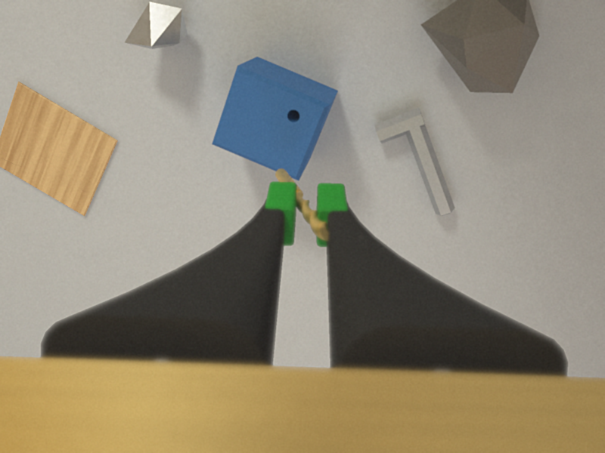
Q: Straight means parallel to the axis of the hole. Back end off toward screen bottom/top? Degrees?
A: Toward screen top, 4°
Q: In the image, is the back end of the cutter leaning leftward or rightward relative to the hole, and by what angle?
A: Rightward, 20°
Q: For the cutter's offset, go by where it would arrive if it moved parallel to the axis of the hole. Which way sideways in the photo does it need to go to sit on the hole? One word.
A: right
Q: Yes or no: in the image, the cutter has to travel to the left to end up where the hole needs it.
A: No
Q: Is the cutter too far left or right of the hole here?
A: left
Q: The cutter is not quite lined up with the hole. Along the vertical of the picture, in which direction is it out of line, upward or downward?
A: Downward
